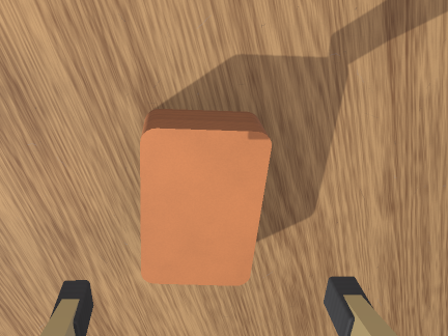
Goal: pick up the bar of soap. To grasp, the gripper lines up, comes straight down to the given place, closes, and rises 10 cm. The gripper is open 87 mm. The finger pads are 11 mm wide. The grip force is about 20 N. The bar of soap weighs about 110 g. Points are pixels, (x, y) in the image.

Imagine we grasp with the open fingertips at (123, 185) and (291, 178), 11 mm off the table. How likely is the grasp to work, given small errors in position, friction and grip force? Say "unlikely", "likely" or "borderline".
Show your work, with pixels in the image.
Way in: clear.
The fingers overlap it by 16 mm from their tips.
Width at the pads: 59 mm
Once gripped, the pads press on it about 5° from head-on.
Weight: about 110 g
Center of mass: (198, 201), 10 mm horizontally from the middle of where it's gripped
The pads can hold that.
Answer: likely
